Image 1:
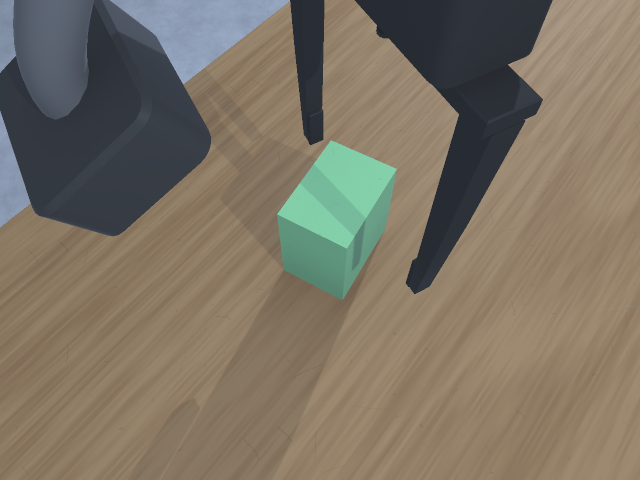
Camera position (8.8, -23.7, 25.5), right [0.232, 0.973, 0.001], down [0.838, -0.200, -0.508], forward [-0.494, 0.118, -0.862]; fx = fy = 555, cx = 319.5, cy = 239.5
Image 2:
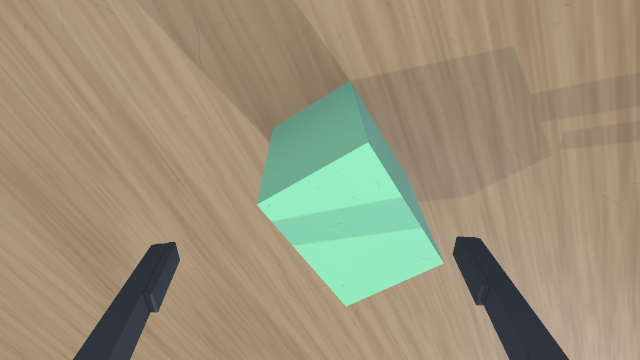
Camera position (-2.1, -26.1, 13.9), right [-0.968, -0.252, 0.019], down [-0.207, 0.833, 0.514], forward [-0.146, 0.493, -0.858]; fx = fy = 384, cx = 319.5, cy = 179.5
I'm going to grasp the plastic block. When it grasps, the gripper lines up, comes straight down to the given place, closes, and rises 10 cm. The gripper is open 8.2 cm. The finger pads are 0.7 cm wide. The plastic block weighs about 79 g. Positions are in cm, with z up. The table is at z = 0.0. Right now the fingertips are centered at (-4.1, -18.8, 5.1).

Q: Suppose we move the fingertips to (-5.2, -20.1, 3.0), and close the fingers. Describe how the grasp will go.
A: It's held firmly, and lifts cleanly.

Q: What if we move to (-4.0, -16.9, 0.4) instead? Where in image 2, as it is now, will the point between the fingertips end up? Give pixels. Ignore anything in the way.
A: (302, 206)
